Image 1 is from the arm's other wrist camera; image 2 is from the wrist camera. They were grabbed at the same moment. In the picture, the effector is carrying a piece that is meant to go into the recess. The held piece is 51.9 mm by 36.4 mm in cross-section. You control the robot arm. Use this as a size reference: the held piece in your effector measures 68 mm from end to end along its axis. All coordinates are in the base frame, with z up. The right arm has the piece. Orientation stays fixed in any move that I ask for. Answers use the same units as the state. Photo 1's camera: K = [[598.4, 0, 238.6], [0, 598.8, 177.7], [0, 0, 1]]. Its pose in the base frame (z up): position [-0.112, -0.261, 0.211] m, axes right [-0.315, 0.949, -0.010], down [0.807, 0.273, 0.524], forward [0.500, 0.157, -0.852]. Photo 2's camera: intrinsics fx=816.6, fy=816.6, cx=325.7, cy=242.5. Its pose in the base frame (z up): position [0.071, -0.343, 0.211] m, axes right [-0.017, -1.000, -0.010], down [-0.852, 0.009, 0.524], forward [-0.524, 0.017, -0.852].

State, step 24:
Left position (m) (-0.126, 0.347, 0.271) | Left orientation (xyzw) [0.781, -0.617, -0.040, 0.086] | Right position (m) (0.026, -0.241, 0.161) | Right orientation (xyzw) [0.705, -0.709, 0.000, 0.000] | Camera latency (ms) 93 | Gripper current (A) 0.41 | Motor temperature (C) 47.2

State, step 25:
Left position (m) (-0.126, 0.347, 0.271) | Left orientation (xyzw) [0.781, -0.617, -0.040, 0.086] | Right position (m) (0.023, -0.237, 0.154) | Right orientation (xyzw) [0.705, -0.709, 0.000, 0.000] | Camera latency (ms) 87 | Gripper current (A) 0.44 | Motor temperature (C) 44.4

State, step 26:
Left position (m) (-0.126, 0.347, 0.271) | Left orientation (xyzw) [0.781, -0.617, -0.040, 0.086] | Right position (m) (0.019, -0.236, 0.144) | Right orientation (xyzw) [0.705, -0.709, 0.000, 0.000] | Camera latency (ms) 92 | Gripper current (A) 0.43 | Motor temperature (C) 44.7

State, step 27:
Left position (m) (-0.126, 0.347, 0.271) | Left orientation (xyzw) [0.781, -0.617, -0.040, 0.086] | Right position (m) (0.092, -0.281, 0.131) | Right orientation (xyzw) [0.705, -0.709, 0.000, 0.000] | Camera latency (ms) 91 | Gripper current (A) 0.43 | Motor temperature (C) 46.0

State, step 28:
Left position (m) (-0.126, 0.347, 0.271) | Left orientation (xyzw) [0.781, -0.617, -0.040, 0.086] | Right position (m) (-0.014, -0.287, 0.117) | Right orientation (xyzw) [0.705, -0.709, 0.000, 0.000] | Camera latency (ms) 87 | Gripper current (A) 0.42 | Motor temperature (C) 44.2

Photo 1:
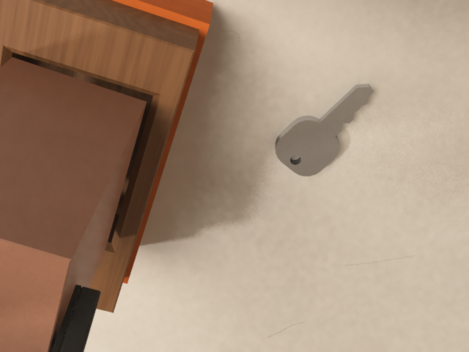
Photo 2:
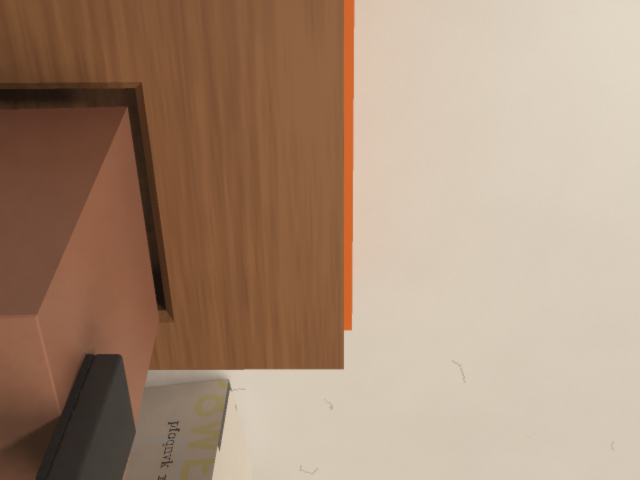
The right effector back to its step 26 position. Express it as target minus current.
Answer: (0.033, 0.051, 0.027)
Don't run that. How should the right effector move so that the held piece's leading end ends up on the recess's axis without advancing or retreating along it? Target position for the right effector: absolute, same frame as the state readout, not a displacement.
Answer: (-0.013, -0.287, 0.117)
